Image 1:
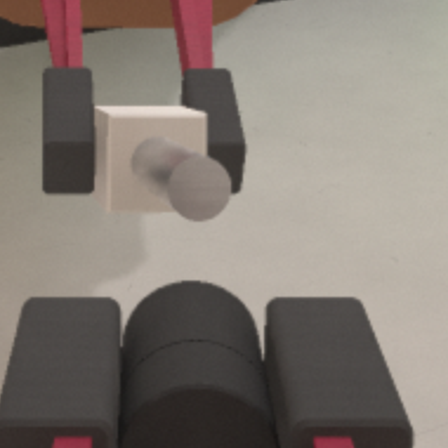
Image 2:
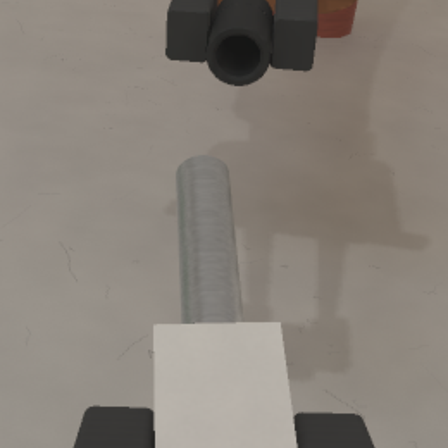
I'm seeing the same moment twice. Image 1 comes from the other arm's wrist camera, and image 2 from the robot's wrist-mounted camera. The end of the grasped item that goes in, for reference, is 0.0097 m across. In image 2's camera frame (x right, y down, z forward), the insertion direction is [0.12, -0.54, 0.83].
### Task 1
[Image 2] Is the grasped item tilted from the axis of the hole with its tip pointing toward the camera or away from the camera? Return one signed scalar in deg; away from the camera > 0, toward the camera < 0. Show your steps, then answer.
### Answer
If it were straight, the grasped item would be seen about 31° from end-on
It's seen about 43° from end-on
Its rear end leans 43 - 31 = 12° away from the camera, so its tip points toward the camera
Answer: -12
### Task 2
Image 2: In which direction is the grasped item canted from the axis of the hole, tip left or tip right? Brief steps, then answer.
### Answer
Tip at [202, 175]
50 mm back along its center line: [218, 413]
If it were straight, that would be at [166, 361]
The difference has a component of 61.6 px right
At about 7.21 px/mm, that's 61.6 / 7.21 = 8.5 mm
Its rear end leans asin(8.5 / 50) = 10° that way, so its tip points left
Answer: left
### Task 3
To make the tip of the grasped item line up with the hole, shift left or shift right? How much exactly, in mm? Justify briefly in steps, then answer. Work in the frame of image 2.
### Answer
Tip at [202, 175], hole at [238, 57]
Gap along the axis ≈ 53.4 mm
Pushed straight in, it lands at [225, 57]
Its miss has a component of 12.6 px left
Scale that way ≈ 4.37 px/mm
Offset = 12.6 / 4.37 = 2.9 mm
Answer: right, 2.9 mm
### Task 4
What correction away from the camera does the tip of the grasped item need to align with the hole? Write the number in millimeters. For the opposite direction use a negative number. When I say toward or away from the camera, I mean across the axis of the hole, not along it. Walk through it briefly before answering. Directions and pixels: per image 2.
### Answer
Image 2: tip at [202, 175], hole at [238, 57]
Image 1: tip at [199, 188], hole at [190, 343]
Let g be the gap along the axis, d the offset away from image 2's camera, and s the offset to the right in image 2
s ≈ -2.9 mm
In image 2 it looks 21.7 mm out along the axis: 0.4 g + 0.92 d + 0.02 s = 21.7
In image 1 it looks 22.3 mm out along the axis: 0.43 g - 0.9 d - 0.03 s = 22.3
Solving: g = 53.0 mm, d = 0.6 mm
Answer: -0.6
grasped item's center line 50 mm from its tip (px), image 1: [149, 158]
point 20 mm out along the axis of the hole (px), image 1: [185, 272]
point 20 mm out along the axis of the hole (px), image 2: [231, 94]
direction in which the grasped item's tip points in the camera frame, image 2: [-0.03, -0.71, 0.70]
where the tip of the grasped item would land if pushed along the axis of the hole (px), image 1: [217, 346]
